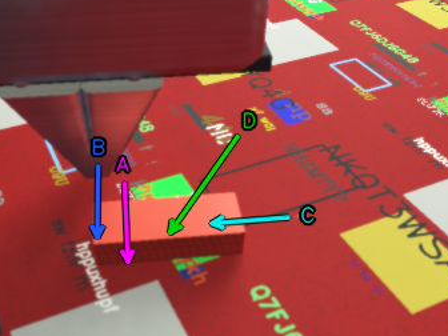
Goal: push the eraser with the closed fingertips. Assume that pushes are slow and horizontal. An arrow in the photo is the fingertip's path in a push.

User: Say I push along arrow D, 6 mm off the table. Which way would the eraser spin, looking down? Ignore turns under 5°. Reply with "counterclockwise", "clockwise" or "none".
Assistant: clockwise
